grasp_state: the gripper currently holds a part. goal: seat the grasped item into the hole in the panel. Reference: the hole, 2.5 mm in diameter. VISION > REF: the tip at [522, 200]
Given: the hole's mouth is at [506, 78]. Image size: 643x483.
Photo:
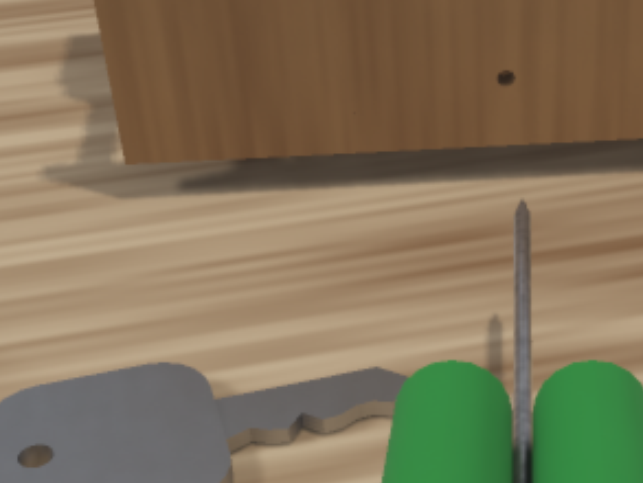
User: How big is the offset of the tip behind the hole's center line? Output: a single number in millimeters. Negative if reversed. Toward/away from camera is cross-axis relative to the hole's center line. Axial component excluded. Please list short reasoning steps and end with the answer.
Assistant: Tip at [522, 200], hole at [506, 78]
Gap along the axis ≈ 33.7 mm
Pushed straight in, it lands at [499, 69]
Its miss has a component of 10.3 px toward the viewer
Scale that way ≈ 6.6 px/mm
Offset = 10.3 / 6.6 = 1.6 mm
Answer: -1.6
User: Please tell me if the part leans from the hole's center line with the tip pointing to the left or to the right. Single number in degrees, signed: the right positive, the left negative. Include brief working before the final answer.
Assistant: Tip at [522, 200]
30 mm back along its center line: [522, 369]
If it were straight, that would be at [548, 349]
The difference has a component of 28.9 px to the left
At about 9.32 px/mm, that's 28.9 / 9.32 = 3.1 mm
Its rear end leans asin(3.1 / 30) = 6° that way, so its tip points to the right
Answer: 6
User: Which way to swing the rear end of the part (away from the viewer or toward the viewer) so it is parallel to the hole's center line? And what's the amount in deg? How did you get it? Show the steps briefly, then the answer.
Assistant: If it were straight, the part would be seen about 32° from end-on
It's seen about 37° from end-on
Its rear end leans 37 - 32 = 5° away from the viewer, so its tip points toward the viewer
Answer: 5° toward
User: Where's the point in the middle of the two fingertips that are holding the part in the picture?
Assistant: [522, 447]
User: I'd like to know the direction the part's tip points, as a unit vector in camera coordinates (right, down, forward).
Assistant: [0.00, -0.71, 0.70]
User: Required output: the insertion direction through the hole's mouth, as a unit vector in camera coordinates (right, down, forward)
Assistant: [-0.09, -0.65, 0.76]
